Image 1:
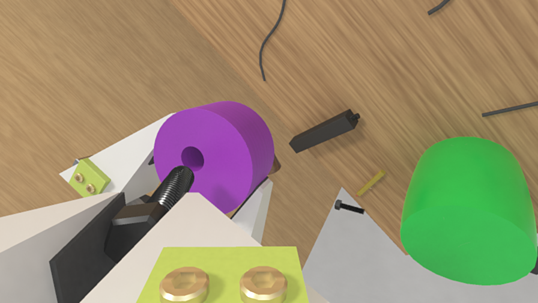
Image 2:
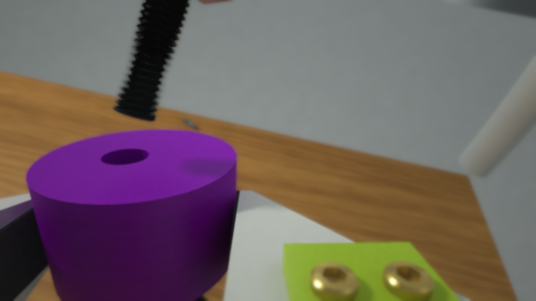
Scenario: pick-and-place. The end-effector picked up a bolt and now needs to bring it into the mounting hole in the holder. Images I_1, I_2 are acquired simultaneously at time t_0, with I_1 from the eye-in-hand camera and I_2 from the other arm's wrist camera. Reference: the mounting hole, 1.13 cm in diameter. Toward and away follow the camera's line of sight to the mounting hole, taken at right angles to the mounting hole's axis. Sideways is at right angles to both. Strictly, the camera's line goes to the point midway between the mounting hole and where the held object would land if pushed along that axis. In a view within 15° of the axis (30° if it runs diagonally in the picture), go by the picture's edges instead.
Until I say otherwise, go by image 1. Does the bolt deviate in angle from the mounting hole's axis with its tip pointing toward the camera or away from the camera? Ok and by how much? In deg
away, 18°
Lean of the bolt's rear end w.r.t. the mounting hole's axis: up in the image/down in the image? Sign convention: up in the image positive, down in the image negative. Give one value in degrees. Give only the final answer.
-11
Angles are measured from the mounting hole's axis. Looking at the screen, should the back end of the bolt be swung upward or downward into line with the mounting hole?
upward
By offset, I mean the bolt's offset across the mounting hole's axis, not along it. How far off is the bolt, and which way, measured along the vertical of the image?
4.3 mm toward the bottom
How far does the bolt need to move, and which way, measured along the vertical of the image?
4.3 mm toward the top
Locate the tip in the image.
(182, 176)
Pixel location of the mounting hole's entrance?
(192, 159)
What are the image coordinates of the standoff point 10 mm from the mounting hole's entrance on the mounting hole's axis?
(178, 166)
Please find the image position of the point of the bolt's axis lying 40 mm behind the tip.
(147, 231)
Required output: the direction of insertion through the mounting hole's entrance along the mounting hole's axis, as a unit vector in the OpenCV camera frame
[0.32, -0.26, 0.91]
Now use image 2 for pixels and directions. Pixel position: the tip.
(134, 115)
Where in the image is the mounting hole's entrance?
(125, 156)
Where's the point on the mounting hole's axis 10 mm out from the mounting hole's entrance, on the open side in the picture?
(120, 118)
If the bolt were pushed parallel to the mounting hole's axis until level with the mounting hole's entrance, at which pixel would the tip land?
(139, 158)
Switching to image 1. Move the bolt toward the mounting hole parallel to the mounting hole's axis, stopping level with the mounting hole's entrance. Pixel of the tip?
(197, 167)
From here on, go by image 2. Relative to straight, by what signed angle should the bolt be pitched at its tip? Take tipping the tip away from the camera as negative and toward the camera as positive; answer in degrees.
-5°
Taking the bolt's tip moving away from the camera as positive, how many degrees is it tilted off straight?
-5°
